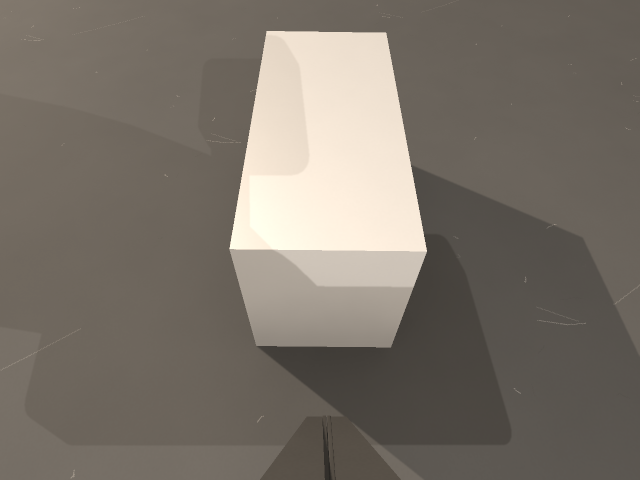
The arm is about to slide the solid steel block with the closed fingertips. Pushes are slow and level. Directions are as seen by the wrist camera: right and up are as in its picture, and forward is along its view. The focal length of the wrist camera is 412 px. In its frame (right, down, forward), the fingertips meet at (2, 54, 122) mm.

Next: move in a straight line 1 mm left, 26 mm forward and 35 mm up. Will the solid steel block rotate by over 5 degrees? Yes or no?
No

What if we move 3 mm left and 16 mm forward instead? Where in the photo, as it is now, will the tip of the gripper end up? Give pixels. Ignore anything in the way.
(317, 400)

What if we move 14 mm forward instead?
(325, 403)

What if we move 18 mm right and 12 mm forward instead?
(381, 405)
